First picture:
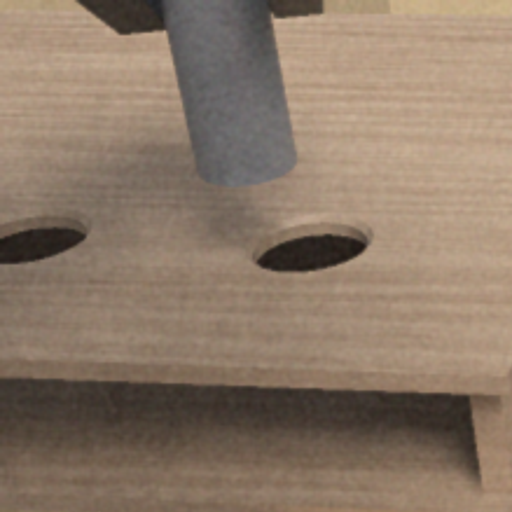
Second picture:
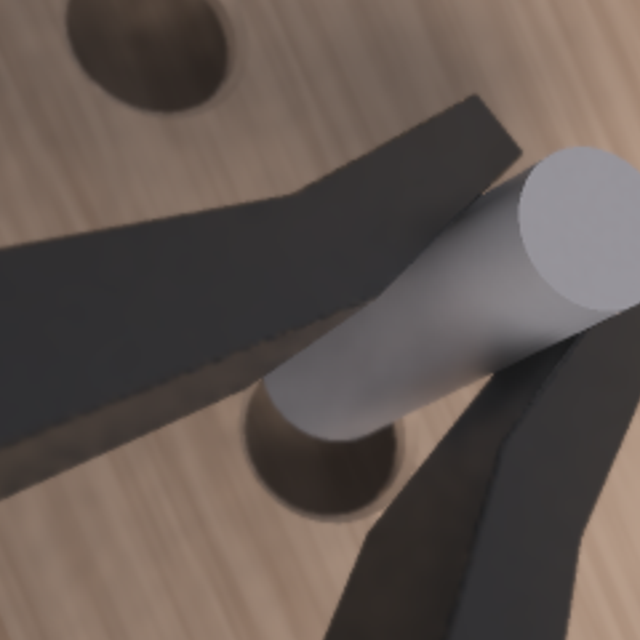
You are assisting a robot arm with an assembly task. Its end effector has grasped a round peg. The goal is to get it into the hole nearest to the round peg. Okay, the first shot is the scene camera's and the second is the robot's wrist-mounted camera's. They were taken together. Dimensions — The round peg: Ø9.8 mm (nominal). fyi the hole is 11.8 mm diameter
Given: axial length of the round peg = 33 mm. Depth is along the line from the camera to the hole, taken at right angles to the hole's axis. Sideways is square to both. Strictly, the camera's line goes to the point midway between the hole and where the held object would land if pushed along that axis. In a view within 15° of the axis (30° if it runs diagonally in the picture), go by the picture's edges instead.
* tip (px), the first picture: [247, 164]
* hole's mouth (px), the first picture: [309, 242]
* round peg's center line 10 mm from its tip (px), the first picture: [228, 67]
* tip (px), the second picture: [334, 368]
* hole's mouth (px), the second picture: [331, 431]
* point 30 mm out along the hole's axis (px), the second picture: [553, 317]
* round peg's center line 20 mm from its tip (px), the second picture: [485, 287]
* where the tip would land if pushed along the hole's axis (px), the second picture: [265, 405]
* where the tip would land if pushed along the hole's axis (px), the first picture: [267, 258]
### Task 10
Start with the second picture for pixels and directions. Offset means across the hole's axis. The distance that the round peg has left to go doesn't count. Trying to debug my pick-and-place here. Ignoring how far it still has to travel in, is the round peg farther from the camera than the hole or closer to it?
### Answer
Closer
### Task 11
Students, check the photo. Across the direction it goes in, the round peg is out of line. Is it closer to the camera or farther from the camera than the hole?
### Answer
Closer
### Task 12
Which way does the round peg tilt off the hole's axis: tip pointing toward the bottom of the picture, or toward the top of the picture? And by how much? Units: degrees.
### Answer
up, 0.4°
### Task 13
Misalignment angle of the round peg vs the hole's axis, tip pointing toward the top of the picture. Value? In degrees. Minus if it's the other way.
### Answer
0.4
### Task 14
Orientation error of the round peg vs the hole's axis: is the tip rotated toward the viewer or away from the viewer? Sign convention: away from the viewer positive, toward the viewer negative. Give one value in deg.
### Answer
0.2
